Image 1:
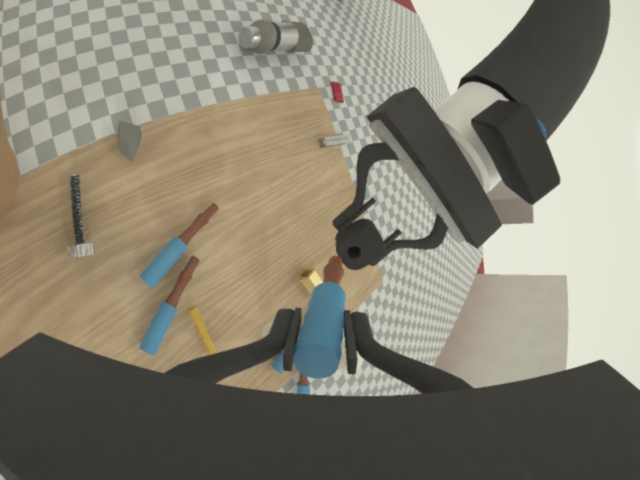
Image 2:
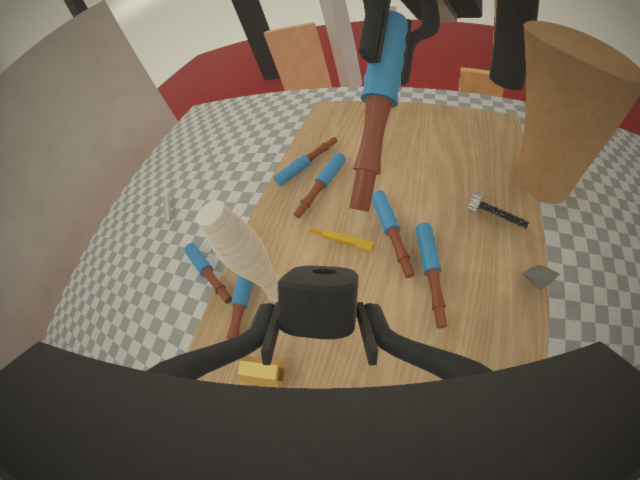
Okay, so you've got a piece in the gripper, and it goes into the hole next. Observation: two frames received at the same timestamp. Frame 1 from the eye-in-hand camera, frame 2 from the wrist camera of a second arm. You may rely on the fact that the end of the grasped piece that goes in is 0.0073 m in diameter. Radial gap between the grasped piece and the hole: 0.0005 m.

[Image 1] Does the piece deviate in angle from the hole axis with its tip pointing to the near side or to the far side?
Far side

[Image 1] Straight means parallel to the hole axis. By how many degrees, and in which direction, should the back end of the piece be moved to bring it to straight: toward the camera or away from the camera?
8.6°, away from the camera

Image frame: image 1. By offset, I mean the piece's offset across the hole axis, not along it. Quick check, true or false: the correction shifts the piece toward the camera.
False

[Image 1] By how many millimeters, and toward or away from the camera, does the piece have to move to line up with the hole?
6.7 mm away from the camera.

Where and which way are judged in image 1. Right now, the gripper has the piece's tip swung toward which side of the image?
Right

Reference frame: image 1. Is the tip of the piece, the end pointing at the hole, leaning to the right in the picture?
Yes
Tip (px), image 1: (335, 261)
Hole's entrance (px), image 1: (354, 252)
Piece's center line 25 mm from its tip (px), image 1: (331, 281)
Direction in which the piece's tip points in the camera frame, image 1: [0.12, -0.29, 0.95]
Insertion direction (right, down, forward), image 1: [0.01, -0.42, 0.91]
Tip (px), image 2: (359, 210)
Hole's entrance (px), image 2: (325, 271)
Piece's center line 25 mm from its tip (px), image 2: (372, 141)
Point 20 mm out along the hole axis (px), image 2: (326, 211)
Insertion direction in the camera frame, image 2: [-0.02, 0.99, 0.13]
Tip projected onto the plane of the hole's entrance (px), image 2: (357, 268)
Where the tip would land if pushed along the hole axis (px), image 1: (334, 245)
